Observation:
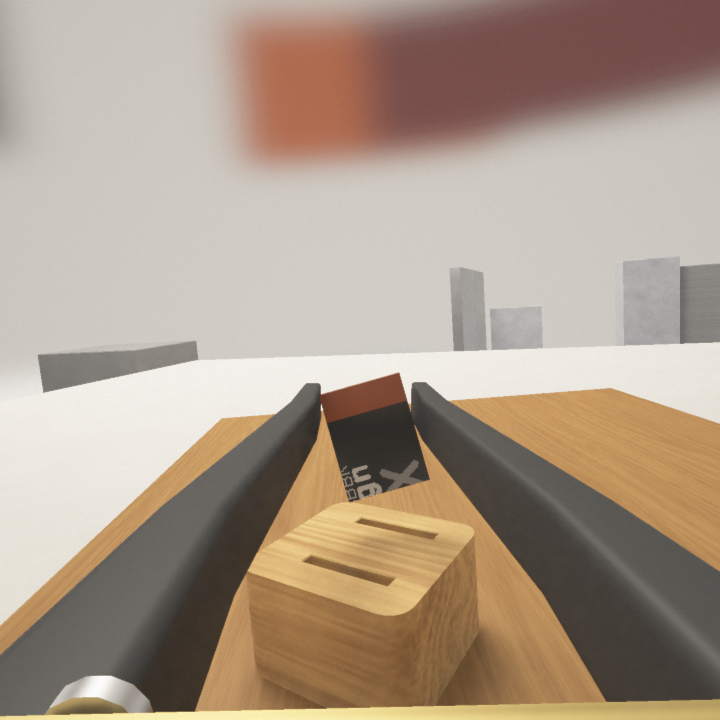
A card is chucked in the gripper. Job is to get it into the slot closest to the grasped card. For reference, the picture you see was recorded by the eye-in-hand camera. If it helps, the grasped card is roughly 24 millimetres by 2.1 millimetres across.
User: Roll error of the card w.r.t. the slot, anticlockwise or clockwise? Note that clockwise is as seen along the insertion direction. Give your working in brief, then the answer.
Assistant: Across its leading end, its midline runs from (349, 501) to (429, 479)
Matched to the slot, that would run from (356, 493) to (425, 486)
So it's rolled about 34° anticlockwise
=> anticlockwise

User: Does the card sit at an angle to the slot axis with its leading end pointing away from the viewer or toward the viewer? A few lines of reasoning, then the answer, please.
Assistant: If it were straight, the card would be seen about 69° from end-on
It's seen about 76° from end-on
Its rear end leans 76 - 69 = 7° away from the viewer, so its leading end points toward the viewer
=> toward

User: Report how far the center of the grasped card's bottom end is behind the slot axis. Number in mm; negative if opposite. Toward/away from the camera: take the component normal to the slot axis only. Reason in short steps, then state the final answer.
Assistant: Leading end at (389, 490), slot at (395, 527)
Gap along the axis ≈ 11.5 mm
Pushed straight in, it lands at (392, 528)
Its miss has a component of 1.0 px toward the viewer
Scale that way ≈ 1.56 px/mm
Offset = 1.0 / 1.56 = 0.6 mm
=> -0.6

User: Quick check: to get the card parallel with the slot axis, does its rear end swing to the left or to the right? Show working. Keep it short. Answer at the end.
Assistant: Leading end at (389, 490)
30 mm back along its center line: (360, 389)
If it were straight, that would be at (382, 387)
The difference has a component of 21.8 px to the left
At about 3.52 px/mm, that's 21.8 / 3.52 = 6.2 mm
Its rear end leans asin(6.2 / 30) = 12° that way, so its leading end points to the right
=> right
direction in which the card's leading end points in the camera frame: [0.27, 0.96, -0.01]
